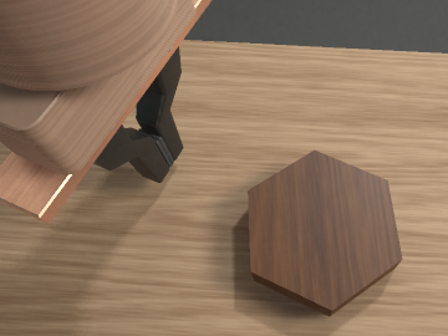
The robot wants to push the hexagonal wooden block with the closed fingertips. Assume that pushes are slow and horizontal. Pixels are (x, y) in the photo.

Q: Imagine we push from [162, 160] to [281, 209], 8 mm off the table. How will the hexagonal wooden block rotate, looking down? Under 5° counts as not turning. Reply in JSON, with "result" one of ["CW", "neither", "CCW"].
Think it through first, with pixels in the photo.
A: In the photo, it goes mostly right.
The center of mass is at [321, 230].
The push's line passes through the center of mass.
Pushing right, through the center of mass, slides it with almost no turn.
Answer: {"result": "neither"}
